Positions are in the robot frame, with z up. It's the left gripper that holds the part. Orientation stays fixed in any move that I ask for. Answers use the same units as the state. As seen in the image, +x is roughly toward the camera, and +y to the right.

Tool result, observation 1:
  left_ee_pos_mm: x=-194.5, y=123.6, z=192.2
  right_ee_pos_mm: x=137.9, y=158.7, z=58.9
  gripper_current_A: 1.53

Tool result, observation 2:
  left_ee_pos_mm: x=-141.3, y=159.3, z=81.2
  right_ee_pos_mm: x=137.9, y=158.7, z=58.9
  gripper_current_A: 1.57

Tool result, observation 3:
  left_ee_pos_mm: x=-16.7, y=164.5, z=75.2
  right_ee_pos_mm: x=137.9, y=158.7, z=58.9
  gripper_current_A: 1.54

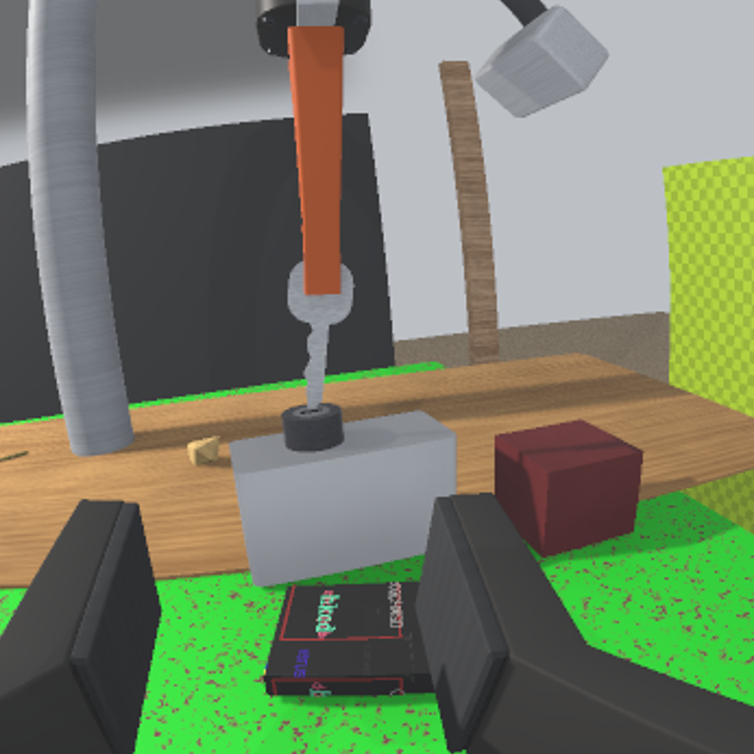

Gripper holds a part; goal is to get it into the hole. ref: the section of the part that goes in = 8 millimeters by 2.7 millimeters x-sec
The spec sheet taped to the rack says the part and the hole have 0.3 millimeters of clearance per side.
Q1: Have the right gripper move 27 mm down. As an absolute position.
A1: x=137.9, y=158.7, z=31.9
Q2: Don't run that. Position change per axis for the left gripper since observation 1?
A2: x=177.8, y=40.9, z=-117.0
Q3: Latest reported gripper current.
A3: 1.54 A
